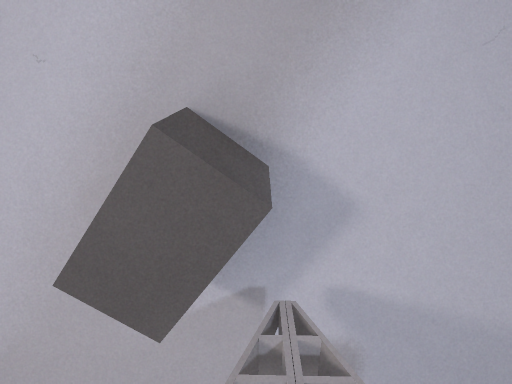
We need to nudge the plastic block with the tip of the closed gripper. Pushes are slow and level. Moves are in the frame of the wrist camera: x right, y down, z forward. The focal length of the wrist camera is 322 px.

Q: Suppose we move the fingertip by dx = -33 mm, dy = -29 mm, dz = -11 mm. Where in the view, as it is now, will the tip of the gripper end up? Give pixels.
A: (188, 238)

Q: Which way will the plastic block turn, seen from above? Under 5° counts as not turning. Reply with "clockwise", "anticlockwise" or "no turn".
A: no turn

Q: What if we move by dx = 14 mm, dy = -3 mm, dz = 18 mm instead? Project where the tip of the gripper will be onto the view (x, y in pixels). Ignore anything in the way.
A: (312, 289)

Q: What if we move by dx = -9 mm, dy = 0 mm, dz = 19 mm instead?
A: (258, 295)
